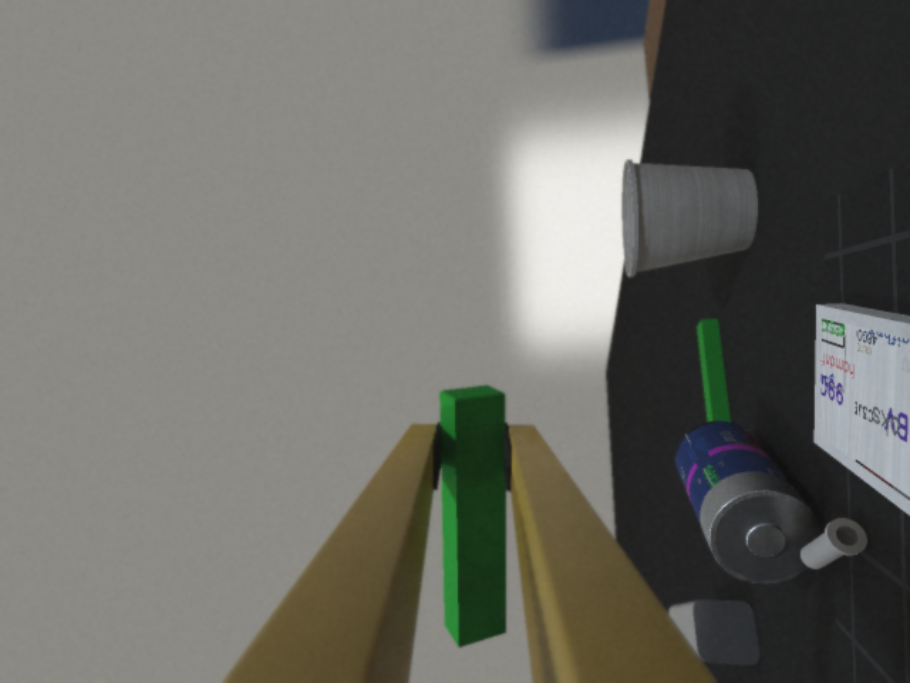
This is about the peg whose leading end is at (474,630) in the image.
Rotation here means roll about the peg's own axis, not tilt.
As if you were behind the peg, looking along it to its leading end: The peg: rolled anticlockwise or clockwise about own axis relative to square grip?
Anticlockwise
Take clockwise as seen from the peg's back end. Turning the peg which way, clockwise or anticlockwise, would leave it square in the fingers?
Clockwise
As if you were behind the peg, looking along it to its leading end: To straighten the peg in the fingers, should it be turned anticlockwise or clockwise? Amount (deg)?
Clockwise, 25°
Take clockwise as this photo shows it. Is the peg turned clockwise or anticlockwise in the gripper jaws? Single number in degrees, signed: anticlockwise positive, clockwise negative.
25
